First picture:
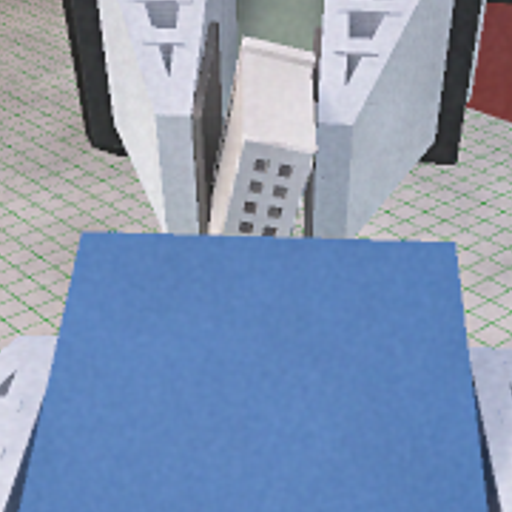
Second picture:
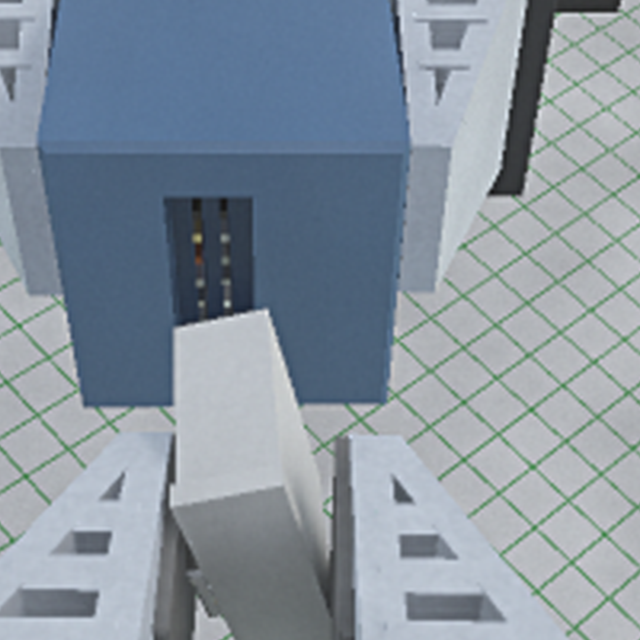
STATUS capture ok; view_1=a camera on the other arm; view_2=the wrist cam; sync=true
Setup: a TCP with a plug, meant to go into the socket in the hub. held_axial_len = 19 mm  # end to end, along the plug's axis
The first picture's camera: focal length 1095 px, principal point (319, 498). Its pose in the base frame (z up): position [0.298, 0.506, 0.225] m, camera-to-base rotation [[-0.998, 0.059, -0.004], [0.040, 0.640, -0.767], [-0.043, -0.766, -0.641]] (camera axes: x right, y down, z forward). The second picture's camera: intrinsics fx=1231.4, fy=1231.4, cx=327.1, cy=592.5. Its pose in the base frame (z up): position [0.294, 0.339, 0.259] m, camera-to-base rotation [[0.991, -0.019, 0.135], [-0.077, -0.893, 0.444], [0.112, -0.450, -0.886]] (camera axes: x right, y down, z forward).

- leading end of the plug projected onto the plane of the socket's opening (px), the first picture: (250, 345)

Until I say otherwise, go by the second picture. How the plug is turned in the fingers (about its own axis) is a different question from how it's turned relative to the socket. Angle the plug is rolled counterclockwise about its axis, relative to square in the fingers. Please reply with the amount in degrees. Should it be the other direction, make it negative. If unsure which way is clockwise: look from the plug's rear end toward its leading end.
13
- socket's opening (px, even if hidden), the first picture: (287, 363)
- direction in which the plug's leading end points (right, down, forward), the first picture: [0.04, 0.75, -0.66]
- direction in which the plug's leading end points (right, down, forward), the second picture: [-0.08, -0.81, 0.58]
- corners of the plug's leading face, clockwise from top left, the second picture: (173, 325), (267, 306), (319, 474), (239, 490)
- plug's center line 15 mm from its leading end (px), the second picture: (261, 546)
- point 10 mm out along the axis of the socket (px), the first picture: (289, 294)

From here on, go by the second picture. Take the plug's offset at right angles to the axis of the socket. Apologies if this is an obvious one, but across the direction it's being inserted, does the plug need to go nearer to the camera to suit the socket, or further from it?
further
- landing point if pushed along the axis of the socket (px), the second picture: (250, 273)

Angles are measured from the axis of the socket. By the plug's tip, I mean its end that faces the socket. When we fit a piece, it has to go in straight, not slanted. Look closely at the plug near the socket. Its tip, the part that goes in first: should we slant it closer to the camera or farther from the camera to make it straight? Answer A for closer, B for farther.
B
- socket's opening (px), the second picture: (213, 292)
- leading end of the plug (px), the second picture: (252, 405)
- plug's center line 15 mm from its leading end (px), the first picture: (257, 151)

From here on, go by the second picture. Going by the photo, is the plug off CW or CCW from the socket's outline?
It's off 13° CCW.

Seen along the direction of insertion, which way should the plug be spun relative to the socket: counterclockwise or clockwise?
It should be spun clockwise.

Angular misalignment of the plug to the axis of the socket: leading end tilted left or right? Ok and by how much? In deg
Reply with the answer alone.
left, 2°

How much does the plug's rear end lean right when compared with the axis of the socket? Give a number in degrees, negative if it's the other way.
2
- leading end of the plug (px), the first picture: (257, 230)
